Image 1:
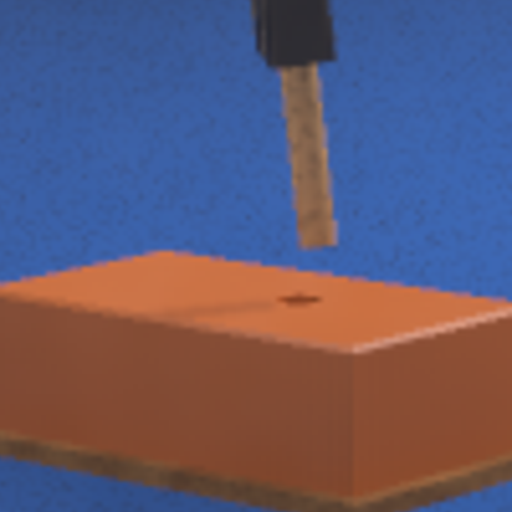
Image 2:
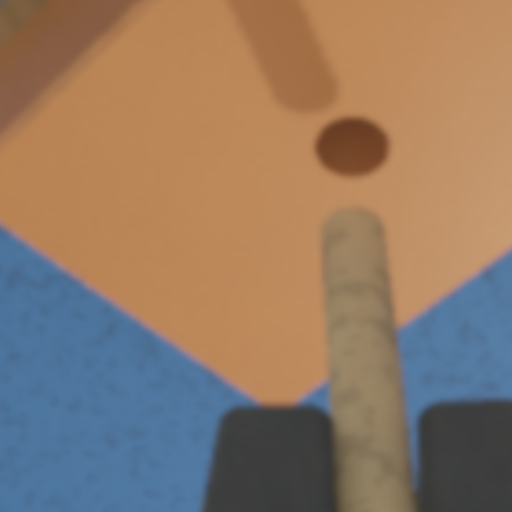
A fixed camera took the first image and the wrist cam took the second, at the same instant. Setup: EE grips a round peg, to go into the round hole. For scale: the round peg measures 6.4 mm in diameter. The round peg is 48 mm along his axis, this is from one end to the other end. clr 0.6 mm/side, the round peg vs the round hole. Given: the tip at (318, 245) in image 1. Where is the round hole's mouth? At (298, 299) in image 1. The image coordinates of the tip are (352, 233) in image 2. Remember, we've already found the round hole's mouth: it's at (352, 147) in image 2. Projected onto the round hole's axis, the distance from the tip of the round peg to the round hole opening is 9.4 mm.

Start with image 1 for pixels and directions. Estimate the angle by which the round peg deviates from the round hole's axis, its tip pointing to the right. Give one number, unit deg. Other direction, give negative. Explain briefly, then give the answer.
Tip at (318, 245)
30 mm back along its center line: (298, 69)
If it were straight, that would be at (316, 69)
The difference has a component of 17.4 px to the left
At about 5.91 px/mm, that's 17.4 / 5.91 = 2.9 mm
Its back end leans asin(2.9 / 30) = 6° that way, so its tip points to the right
=> 6

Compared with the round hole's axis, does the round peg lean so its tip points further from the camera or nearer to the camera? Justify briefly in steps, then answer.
If it were straight, the round peg would be seen about 80° from end-on
It's seen about 82° from end-on
Its back end leans 82 - 80 = 2° further from the camera, so its tip points nearer to the camera
=> Nearer
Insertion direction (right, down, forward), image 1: [0.00, 0.96, 0.27]
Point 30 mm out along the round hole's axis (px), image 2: (354, 355)
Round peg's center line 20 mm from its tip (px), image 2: (364, 363)
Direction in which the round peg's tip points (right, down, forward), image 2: [-0.06, -0.57, 0.82]
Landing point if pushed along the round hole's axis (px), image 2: (352, 174)
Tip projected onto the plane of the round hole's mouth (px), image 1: (318, 299)
